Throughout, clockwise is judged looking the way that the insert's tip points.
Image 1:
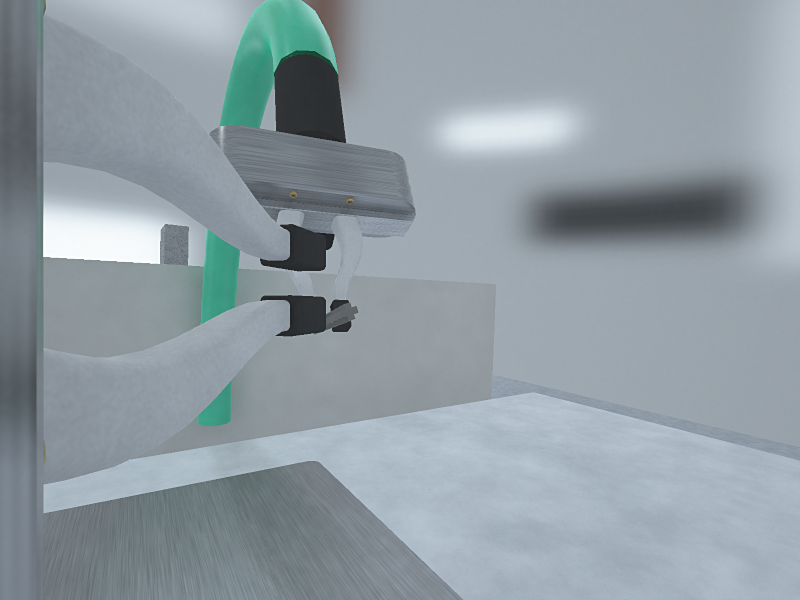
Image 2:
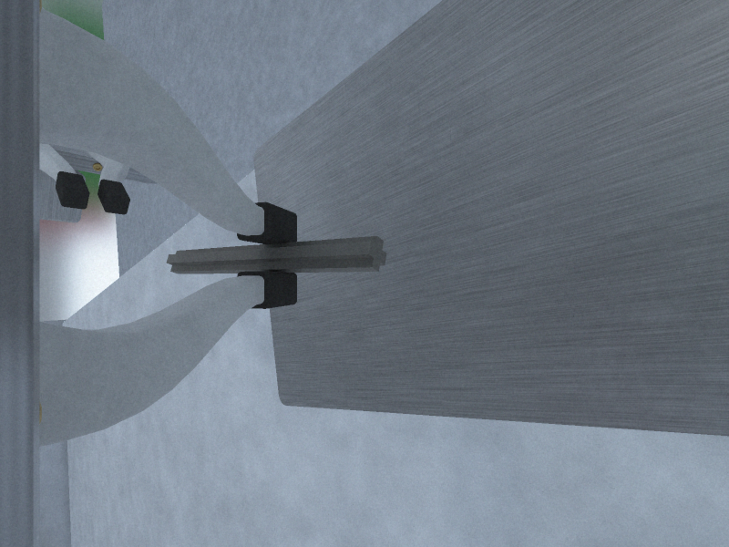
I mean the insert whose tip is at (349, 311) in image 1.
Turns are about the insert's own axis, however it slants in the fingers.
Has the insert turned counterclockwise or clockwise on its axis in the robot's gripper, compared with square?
clockwise

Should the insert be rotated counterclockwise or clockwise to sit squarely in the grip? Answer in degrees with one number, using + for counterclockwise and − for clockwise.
17
